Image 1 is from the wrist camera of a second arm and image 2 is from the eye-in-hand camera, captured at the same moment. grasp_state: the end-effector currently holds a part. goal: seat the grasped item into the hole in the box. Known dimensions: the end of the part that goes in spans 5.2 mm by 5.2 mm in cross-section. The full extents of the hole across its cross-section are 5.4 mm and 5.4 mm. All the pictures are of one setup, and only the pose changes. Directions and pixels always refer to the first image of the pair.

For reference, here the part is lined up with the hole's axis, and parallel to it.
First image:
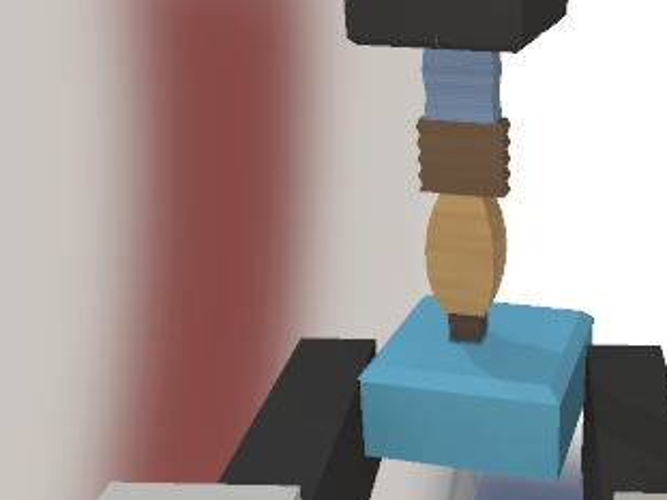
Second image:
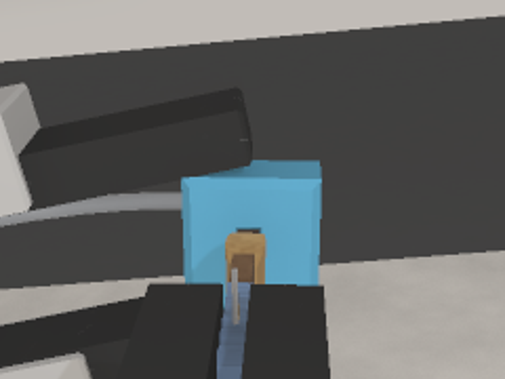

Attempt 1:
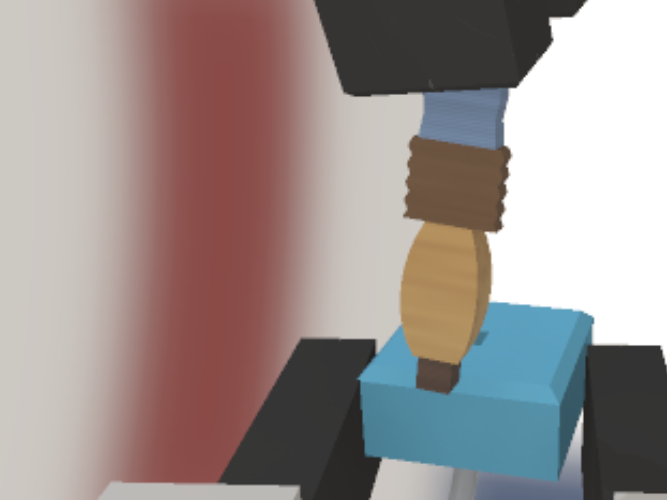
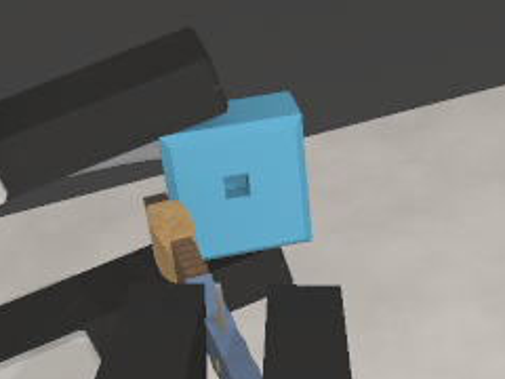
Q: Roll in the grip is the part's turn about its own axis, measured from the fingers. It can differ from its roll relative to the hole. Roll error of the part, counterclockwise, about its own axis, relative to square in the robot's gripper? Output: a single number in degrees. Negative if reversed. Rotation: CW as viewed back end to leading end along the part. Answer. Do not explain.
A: +4.8

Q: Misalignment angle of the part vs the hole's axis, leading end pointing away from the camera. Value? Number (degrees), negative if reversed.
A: -6.6

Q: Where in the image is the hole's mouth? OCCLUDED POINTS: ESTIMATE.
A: [468, 335]

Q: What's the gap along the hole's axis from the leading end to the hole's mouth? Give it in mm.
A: 1 mm

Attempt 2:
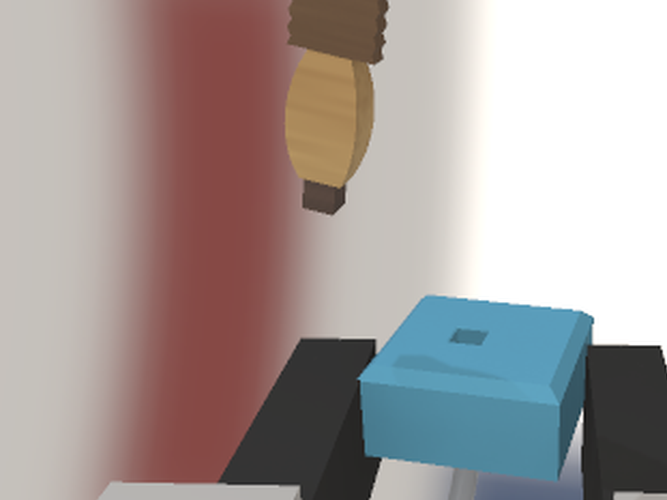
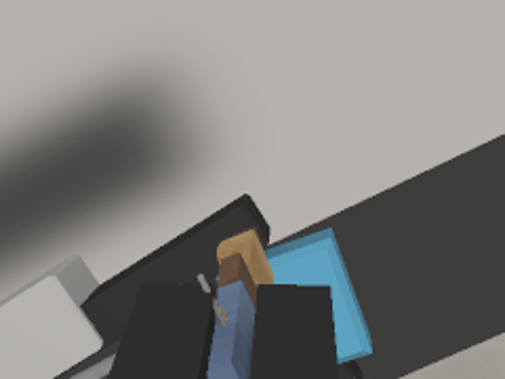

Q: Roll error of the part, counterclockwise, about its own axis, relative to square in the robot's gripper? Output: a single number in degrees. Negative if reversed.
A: +23.2

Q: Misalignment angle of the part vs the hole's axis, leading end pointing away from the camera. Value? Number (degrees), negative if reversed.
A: +4.7

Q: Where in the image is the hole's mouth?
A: [468, 335]

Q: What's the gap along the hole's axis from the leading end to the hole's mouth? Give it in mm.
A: 21 mm

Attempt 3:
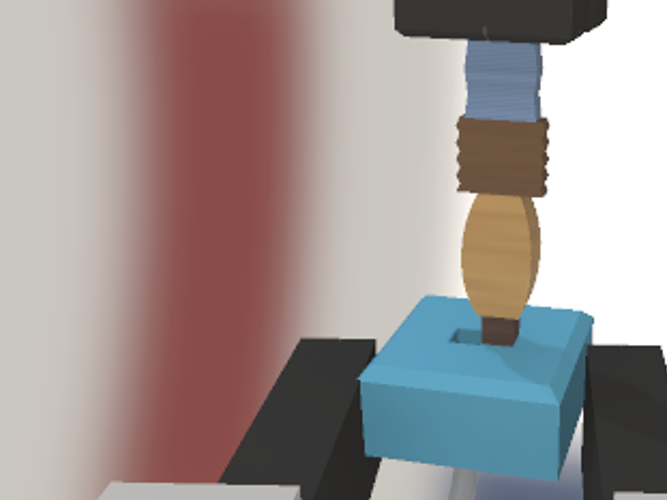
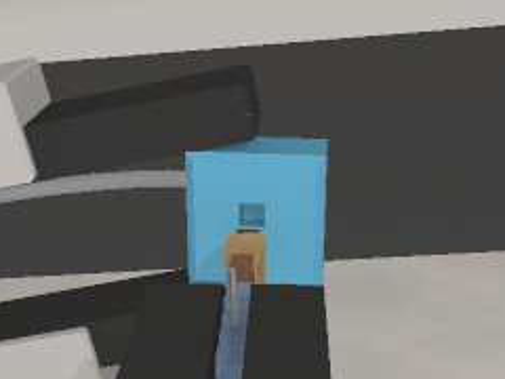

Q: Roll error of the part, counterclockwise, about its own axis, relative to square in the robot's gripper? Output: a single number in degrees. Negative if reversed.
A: +1.9

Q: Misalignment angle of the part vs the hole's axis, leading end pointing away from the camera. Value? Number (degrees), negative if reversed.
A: -3.3

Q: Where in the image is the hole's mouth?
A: [468, 335]

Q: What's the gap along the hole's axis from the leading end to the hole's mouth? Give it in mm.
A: 0 mm

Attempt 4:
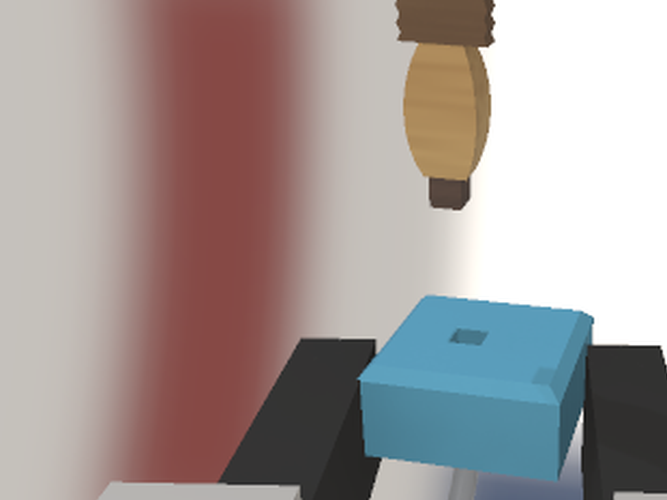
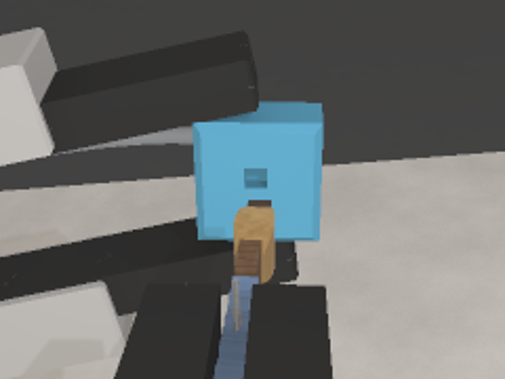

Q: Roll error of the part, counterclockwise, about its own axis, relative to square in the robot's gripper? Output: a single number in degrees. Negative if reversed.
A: 0.0

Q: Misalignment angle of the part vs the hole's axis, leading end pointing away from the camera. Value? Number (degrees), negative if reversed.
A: +2.9

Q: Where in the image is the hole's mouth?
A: [468, 335]

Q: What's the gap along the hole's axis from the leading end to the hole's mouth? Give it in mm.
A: 22 mm
